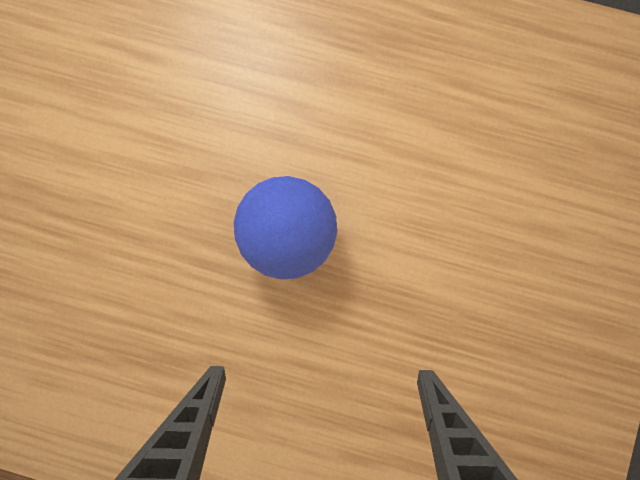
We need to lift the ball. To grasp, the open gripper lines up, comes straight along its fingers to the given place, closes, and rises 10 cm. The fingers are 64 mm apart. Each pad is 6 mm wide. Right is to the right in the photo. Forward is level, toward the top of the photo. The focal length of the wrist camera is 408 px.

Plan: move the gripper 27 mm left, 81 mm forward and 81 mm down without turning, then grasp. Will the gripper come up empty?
Yes.
